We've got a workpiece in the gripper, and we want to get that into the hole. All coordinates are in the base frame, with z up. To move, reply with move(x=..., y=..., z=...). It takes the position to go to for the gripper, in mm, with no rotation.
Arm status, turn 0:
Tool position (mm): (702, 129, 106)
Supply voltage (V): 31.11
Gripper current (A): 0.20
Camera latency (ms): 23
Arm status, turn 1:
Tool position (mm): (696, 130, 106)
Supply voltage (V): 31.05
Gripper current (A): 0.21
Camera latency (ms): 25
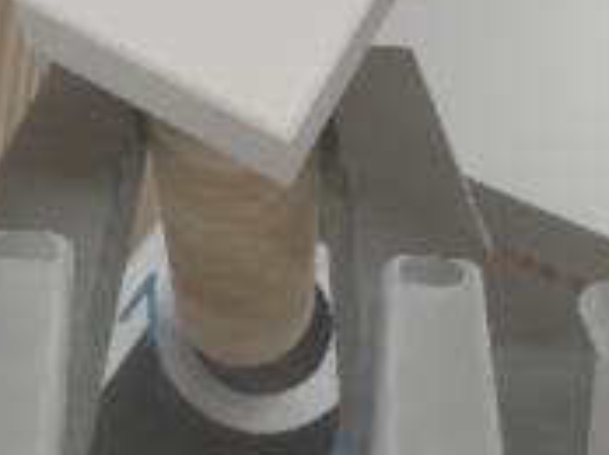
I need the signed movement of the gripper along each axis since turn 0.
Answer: (-6, 1, 0)
